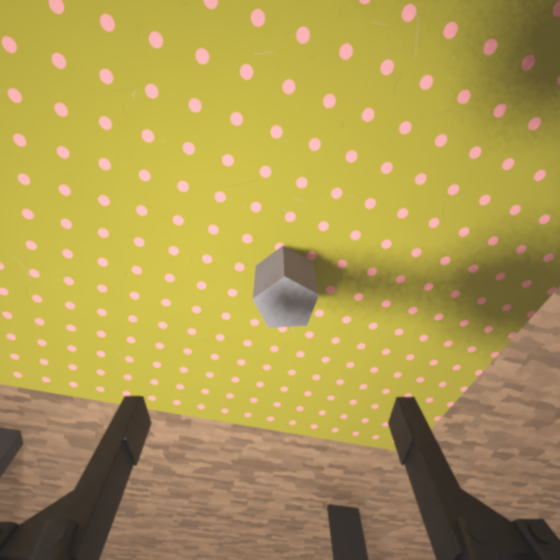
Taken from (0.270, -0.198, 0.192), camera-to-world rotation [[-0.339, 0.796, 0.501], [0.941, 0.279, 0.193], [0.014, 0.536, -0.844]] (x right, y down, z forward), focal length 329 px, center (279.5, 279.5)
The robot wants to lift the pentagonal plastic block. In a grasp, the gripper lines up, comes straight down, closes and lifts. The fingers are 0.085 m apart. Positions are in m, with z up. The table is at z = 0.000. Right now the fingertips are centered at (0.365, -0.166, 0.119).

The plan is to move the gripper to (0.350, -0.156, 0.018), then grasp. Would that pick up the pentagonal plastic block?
No.
